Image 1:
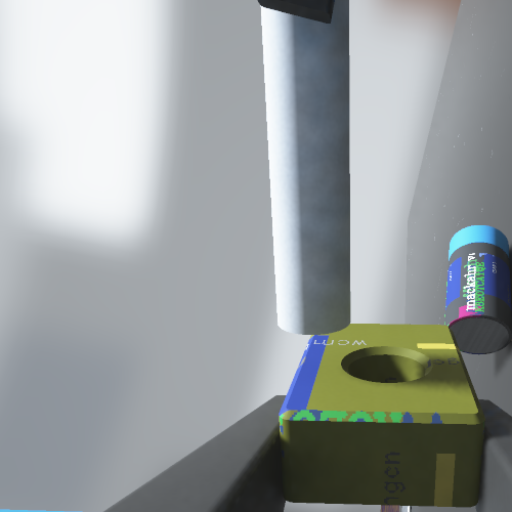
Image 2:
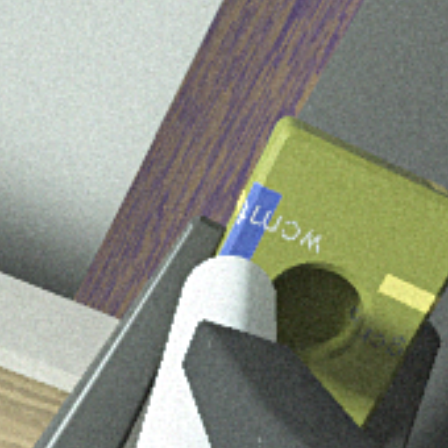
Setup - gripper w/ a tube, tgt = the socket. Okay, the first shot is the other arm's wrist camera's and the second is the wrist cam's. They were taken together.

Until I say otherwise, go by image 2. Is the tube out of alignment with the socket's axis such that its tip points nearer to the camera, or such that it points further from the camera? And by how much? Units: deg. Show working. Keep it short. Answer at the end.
Tip at (228, 301)
10 mm back along its center line: (225, 323)
If it were straight, that would be at (226, 321)
The difference has a component of 1.7 px further from the camera
At about 7.28 px/mm, that's 1.7 / 7.28 = 0.2 mm
Its tail end leans asin(0.2 / 10) = 1° that way, so its tip points nearer to the camera
Answer: 1 degree nearer
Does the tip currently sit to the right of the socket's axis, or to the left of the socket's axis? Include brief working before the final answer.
Tip at (228, 301), socket at (314, 318)
Gap along the axis ≈ 8.3 mm
Pushed straight in, it lands at (230, 286)
Its miss has a component of 83.0 px to the left
Scale that way ≈ 6.82 px/mm
Offset = 83.0 / 6.82 = 12.2 mm
Answer: Left
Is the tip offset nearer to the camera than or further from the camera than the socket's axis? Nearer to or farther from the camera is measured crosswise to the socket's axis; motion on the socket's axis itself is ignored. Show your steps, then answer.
Image 2: tip at (228, 301), socket at (314, 318)
Image 1: tip at (314, 321), socket at (386, 363)
Let g be the gap along the axis, d the offset away from image 2's camera, and s the offset to the right in image 2
s ≈ -12.2 mm
In image 2 it looks -4.3 mm out along the axis: 0.29 g + 0.95 d + 0.13 s = -4.3
In image 1 it looks 7.2 mm out along the axis: 0.92 g - 0.35 d + 0.19 s = 7.2
Solving: g = 8.3 mm, d = -5.4 mm
Answer: Nearer
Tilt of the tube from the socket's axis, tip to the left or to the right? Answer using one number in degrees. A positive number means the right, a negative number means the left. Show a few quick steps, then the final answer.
Tip at (228, 301)
10 mm back along its center line: (225, 323)
If it were straight, that would be at (226, 321)
The difference has a component of 0.8 px to the left
At about 7.63 px/mm, that's 0.8 / 7.63 = 0.1 mm
Its tail end leans asin(0.1 / 10) = 1° that way, so its tip points to the right
Answer: 1
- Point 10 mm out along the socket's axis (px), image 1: (387, 312)
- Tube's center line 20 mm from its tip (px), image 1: (311, 210)
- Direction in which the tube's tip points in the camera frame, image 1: [-0.01, 0.95, 0.32]
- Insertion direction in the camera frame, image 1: [-0.01, 0.96, 0.29]
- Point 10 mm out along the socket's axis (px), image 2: (317, 338)
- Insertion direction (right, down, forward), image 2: [0.13, -0.29, 0.95]
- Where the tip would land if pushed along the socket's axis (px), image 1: (315, 363)
